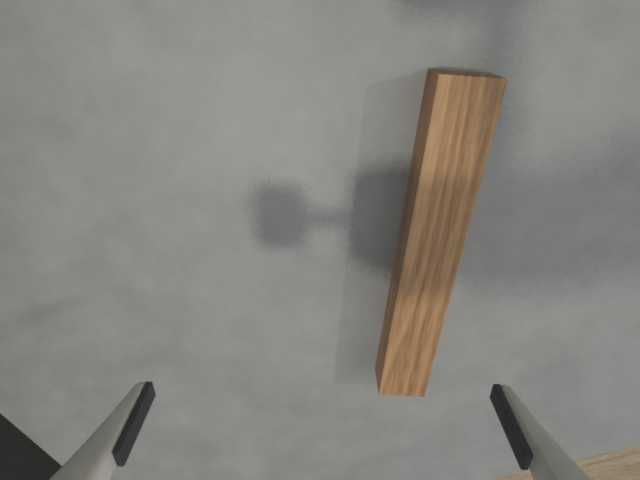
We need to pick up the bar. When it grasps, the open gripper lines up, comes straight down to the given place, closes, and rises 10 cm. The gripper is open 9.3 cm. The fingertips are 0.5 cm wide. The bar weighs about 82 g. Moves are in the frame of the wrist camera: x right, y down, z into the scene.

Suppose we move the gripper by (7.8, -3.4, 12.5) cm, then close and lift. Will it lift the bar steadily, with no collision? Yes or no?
Yes

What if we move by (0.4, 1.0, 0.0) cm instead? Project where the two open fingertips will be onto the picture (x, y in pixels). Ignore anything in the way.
(169, 422) and (505, 425)

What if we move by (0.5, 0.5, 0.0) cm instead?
(171, 403) and (507, 406)

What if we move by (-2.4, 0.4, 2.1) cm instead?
(105, 376) and (390, 378)
